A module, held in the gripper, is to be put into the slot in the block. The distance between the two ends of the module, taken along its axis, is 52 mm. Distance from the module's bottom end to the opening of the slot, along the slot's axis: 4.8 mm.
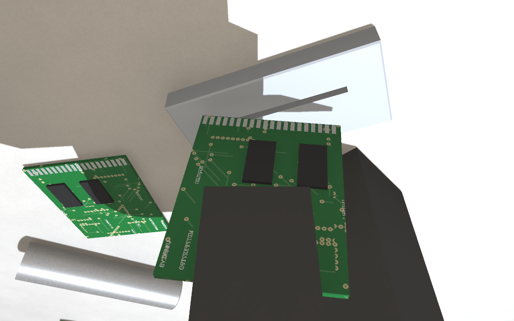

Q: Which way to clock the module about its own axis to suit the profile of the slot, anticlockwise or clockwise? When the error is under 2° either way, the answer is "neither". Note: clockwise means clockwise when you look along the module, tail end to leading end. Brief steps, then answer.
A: Across its leading end, its midline runs from (203, 116) to (339, 126)
Matched to the slot, that would run from (210, 134) to (338, 107)
So it's rolled about 20° clockwise
=> anticlockwise
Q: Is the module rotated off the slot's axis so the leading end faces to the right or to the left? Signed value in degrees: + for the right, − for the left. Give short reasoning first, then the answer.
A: Leading end at (270, 121)
20 mm back along its center line: (264, 172)
If it were straight, that would be at (273, 172)
The difference has a component of 9.1 px to the left
At about 3.78 px/mm, that's 9.1 / 3.78 = 2.4 mm
Its tail end leans asin(2.4 / 20) = 7° that way, so its leading end points to the right
=> +7
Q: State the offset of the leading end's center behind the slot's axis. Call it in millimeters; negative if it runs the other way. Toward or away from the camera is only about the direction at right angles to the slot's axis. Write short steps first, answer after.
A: Leading end at (270, 121), slot at (279, 108)
Gap along the axis ≈ 4.8 mm
Pushed straight in, it lands at (270, 111)
Its miss has a component of 1.8 px away from the viewer
Scale that way ≈ 2.48 px/mm
Offset = 1.8 / 2.48 = 0.7 mm
=> +0.7
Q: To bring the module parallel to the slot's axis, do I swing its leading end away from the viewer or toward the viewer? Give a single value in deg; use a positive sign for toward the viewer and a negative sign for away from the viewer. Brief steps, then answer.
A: Leading end at (270, 121)
20 mm back along its center line: (264, 172)
If it were straight, that would be at (273, 172)
The difference has a component of 0.9 px toward the viewer
At about 2.42 px/mm, that's 0.9 / 2.42 = 0.4 mm
Its tail end leans asin(0.4 / 20) = 1° that way, so its leading end points away from the viewer
=> +1
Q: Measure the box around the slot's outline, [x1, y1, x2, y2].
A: [215, 86, 348, 128]
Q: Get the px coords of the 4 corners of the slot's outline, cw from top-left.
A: (215, 124), (346, 86), (348, 91), (218, 128)
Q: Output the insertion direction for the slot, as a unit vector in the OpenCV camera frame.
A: [-0.01, -0.75, 0.67]
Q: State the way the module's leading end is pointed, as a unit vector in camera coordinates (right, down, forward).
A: [0.11, -0.74, 0.67]
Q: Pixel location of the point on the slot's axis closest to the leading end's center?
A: (280, 119)
